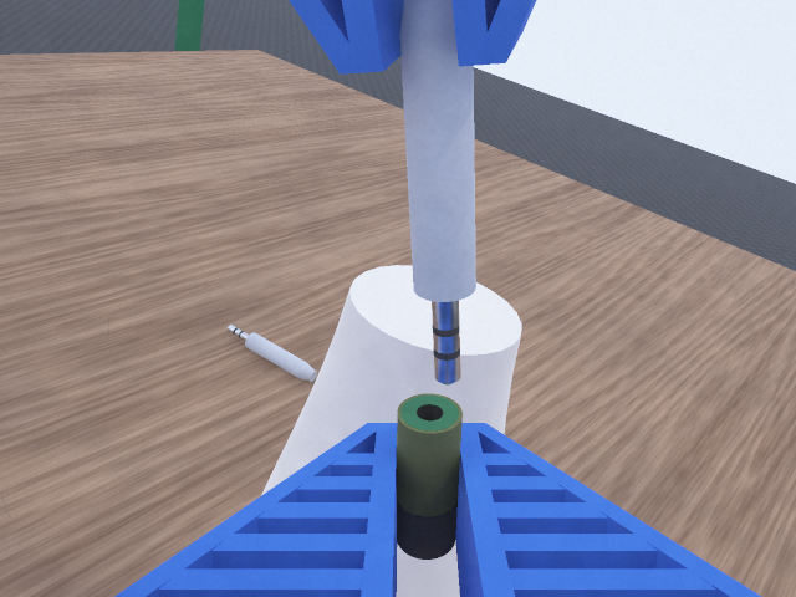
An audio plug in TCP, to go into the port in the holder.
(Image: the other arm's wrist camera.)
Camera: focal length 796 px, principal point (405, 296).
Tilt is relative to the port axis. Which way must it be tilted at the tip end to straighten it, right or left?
left

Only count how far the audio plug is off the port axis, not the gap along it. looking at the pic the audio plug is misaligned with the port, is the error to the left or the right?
to the right

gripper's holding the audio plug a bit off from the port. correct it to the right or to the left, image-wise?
to the left
